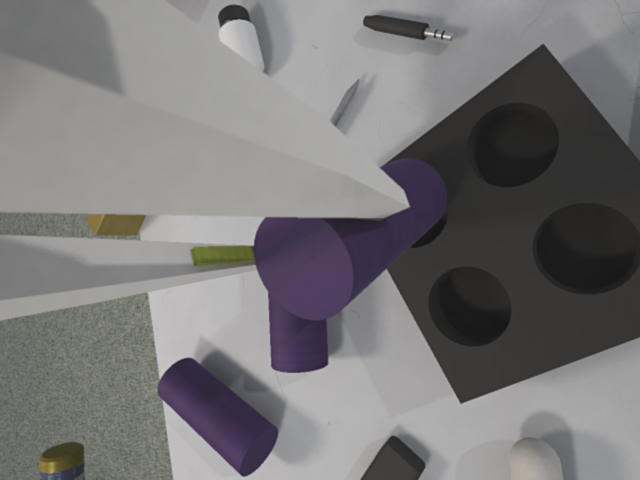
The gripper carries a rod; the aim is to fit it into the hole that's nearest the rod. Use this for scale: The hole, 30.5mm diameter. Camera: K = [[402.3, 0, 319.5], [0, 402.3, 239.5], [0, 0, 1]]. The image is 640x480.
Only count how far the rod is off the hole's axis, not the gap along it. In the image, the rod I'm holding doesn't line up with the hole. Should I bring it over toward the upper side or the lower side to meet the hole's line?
lower
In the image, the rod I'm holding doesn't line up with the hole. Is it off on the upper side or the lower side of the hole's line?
upper
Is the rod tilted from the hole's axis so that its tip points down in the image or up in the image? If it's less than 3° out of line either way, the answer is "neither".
up
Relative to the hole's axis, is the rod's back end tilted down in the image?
yes
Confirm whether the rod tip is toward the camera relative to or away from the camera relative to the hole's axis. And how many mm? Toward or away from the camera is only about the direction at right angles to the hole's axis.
toward, 0.5 mm
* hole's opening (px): x=411, y=211
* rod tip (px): x=408, y=196
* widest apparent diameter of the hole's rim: 74 px
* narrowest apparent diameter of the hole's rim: 70 px
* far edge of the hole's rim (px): x=378, y=203
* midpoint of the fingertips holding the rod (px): x=330, y=233
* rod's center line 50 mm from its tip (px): x=348, y=234
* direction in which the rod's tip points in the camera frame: [0.53, -0.31, 0.79]
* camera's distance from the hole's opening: 17.1 cm
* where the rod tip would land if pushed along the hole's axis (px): x=415, y=198
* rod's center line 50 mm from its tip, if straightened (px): x=347, y=180
